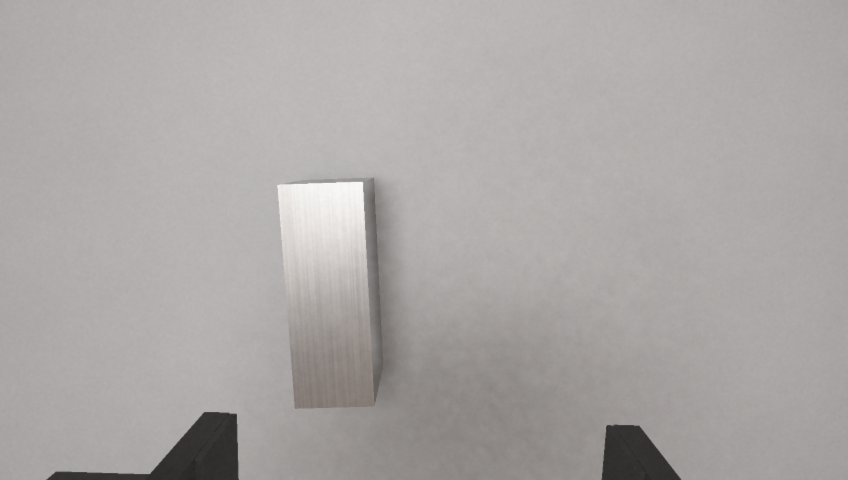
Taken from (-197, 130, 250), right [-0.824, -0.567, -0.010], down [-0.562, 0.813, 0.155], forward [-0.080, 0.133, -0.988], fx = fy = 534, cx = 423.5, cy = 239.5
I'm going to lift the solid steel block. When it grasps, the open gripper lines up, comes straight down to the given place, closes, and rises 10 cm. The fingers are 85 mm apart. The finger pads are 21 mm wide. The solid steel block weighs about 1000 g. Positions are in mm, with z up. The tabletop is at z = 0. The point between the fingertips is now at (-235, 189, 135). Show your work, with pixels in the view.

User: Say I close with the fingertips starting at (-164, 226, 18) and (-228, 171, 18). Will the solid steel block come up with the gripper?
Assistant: Open fingertips: (246, 291) and (435, 272)
Their height above the table: 18 mm
Way in: clear.
The fingers overlap it by 25 mm from their tips.
Width at the pads: 34 mm
Once gripped, the pads press on it head-on.
Weight: about 1000 g
Center of mass: (336, 286), 1 mm horizontally from the middle of where it's gripped
The pads can hold that.
Answer: Yes.
